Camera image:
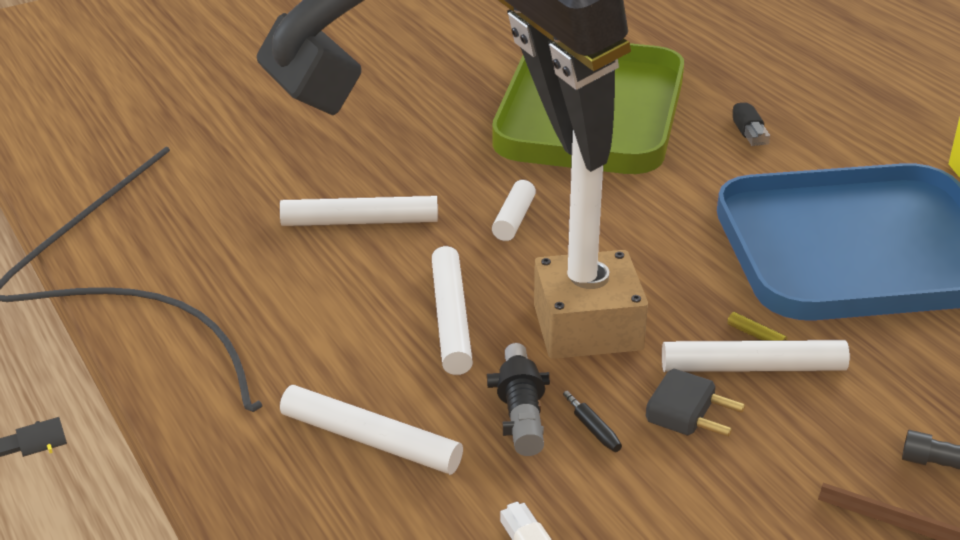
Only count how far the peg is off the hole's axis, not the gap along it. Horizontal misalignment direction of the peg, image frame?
left
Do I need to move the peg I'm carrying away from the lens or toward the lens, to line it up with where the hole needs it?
I need to move it away from the lens.
